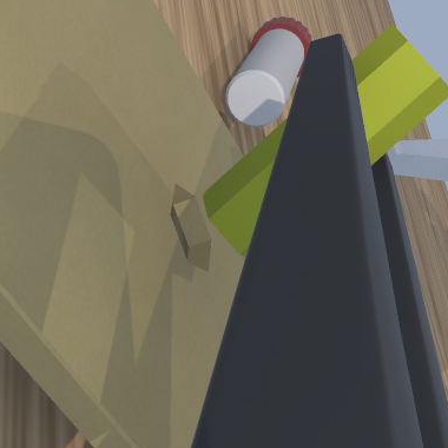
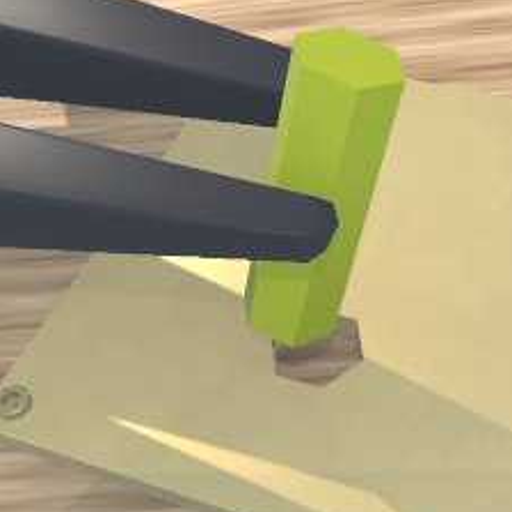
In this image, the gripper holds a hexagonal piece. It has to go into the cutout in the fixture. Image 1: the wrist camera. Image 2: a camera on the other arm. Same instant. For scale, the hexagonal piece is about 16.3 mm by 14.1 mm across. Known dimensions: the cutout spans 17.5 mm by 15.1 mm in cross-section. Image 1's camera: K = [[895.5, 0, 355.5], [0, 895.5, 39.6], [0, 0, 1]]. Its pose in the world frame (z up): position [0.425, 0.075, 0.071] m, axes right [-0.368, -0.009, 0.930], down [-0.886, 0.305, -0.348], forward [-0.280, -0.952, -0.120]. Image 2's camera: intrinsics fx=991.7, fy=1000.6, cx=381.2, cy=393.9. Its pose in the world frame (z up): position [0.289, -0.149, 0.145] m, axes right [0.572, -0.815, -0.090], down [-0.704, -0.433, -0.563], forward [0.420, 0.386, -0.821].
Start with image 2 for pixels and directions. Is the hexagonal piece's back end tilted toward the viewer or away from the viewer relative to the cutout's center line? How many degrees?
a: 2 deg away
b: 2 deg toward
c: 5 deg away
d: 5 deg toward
c
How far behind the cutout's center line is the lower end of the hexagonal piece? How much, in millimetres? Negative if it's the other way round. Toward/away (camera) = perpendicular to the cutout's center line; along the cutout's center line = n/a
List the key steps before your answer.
Image 2: tip at (288, 312), cutout at (316, 346)
Image 1: tip at (231, 228), cutout at (191, 227)
Let g be the gap along the axis, d the offset away from image 2's camera, and s the offset to the right in image 2
s ≈ -3.2 mm
In image 2 it looks 6.5 mm out along the axis: 0.62 g + 0.79 d + 0.01 s = 6.5
In image 1 it looks 6.6 mm out along the axis: 0.94 g - 0.33 d + 0.1 s = 6.6
Solving: g = 8.0 mm, d = 2.0 mm
Answer: 2.0
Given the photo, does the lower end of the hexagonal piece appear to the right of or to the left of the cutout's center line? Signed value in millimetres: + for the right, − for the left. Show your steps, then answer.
Tip at (288, 312), cutout at (316, 346)
Gap along the axis ≈ 8.1 mm
Pushed straight in, it lands at (296, 342)
Its miss has a component of 18.7 px to the left
Scale that way ≈ 5.85 px/mm
Offset = 18.7 / 5.85 = 3.2 mm
Answer: -3.2
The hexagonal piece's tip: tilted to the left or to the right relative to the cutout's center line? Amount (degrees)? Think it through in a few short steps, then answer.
Tip at (288, 312)
30 mm back along its center line: (325, 158)
If it were straight, that would be at (252, 176)
The difference has a component of 75.9 px to the right
At about 7.04 px/mm, that's 75.9 / 7.04 = 10.8 mm
Its back end leans asin(10.8 / 30) = 21° that way, so its tip points to the left
Answer: Left, 21 deg
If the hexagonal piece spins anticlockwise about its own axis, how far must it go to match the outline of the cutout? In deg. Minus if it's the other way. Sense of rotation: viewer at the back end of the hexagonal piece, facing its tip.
0
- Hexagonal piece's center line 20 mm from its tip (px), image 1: (314, 154)
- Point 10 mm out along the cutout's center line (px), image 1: (241, 209)
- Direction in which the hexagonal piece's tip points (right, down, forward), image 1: [-0.74, 0.67, 0.04]
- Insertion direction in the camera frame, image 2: [0.09, 0.56, 0.82]
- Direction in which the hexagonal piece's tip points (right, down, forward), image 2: [-0.24, 0.68, 0.69]
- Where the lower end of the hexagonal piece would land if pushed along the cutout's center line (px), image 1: (190, 242)
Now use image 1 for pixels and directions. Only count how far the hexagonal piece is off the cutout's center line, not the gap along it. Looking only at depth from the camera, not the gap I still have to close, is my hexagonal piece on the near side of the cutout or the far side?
It's on the near side.
